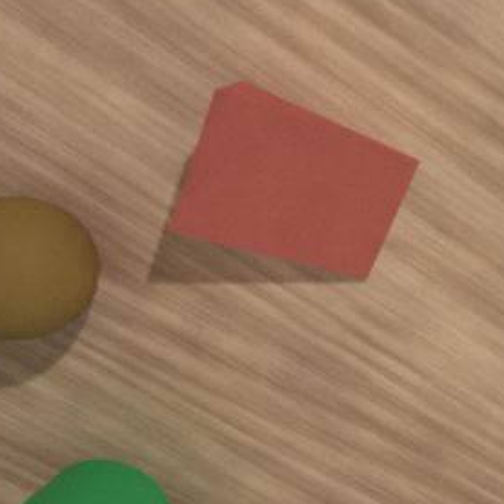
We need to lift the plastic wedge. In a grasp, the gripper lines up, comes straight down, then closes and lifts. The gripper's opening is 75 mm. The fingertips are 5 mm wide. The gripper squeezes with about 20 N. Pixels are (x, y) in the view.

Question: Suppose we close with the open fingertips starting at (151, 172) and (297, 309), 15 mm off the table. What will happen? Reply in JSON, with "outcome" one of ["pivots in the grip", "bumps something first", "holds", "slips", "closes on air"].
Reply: {"outcome": "slips"}
